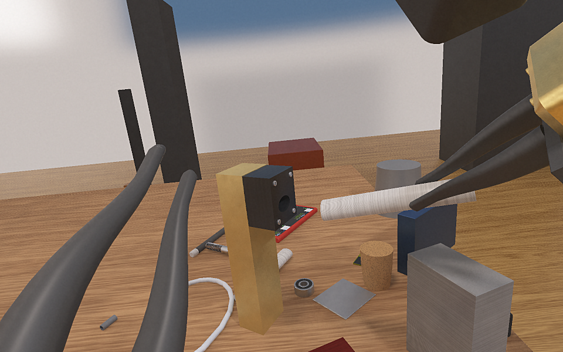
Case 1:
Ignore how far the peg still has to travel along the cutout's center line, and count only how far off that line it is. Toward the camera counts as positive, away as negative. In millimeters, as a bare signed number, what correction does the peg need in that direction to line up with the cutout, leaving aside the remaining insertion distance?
6.1

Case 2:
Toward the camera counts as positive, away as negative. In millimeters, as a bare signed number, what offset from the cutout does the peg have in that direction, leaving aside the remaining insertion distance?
-6.1

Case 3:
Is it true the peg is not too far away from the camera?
No

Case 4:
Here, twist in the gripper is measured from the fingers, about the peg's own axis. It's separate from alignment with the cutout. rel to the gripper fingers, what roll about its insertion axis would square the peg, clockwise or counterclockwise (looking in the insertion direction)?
clockwise

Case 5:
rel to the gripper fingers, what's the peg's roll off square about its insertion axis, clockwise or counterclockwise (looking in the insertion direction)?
counterclockwise

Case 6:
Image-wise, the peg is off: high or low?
Low

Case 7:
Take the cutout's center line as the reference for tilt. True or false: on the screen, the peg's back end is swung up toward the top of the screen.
True

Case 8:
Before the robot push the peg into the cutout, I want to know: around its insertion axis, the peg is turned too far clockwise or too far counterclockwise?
Too far counterclockwise

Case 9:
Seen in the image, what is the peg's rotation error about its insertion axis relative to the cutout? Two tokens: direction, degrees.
anticlockwise 42

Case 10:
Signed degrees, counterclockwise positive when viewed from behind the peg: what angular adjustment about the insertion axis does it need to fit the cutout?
-42
